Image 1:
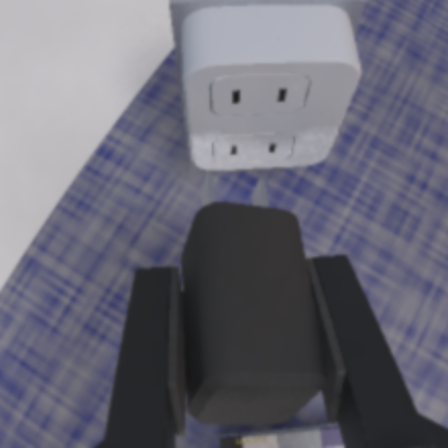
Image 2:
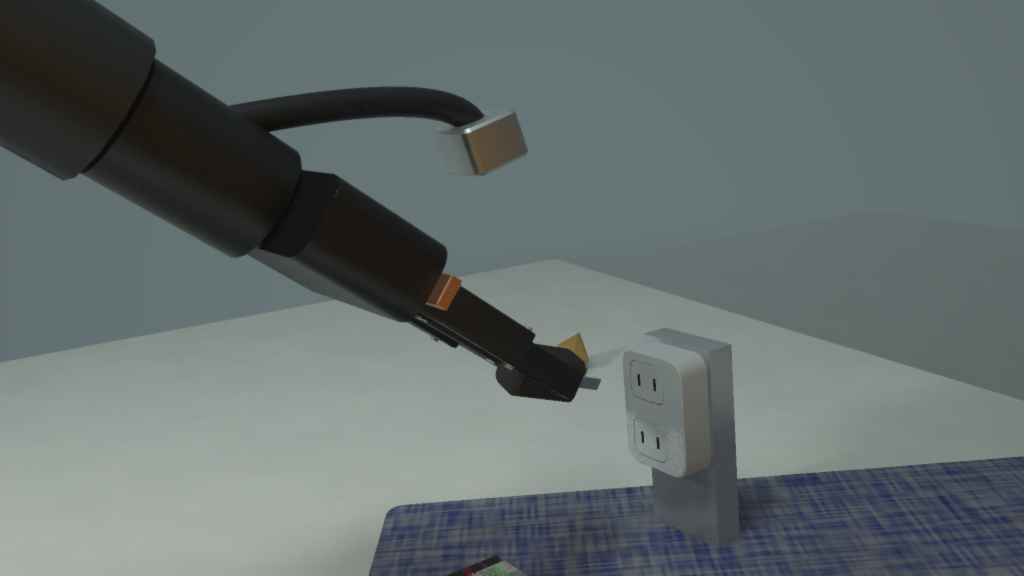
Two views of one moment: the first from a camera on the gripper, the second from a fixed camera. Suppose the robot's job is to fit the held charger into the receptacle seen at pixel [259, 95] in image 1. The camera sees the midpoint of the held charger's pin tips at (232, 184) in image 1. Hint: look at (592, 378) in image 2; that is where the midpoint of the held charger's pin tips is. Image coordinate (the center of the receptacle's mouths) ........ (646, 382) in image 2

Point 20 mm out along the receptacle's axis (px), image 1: (266, 161)
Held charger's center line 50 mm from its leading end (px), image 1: (253, 383)
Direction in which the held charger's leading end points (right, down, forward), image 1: [-0.08, -0.82, 0.57]
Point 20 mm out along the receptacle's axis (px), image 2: (618, 391)
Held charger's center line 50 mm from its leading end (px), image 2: (517, 368)
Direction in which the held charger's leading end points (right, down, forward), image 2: [0.80, 0.15, 0.58]
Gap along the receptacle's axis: 29.2 mm
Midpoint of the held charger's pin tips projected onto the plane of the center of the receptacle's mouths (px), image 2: (634, 365)
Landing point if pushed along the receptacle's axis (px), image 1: (224, 82)

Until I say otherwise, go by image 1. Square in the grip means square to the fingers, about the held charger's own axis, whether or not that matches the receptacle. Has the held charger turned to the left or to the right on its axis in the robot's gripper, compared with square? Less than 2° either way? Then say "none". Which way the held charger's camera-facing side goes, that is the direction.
Right

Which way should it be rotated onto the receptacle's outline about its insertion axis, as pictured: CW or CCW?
CCW

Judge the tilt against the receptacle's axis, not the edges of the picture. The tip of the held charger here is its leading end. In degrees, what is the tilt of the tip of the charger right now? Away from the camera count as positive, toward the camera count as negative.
+20.4°

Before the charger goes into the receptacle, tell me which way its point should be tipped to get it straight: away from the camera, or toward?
Toward

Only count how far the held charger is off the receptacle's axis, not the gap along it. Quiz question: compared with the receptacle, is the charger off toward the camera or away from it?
Toward it

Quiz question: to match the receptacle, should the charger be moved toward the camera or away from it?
Away from it

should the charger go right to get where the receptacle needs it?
yes

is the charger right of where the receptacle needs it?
no

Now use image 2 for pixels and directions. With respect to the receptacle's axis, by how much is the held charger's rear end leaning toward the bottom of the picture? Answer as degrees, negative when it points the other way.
-18.7

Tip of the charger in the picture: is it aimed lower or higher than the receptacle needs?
lower
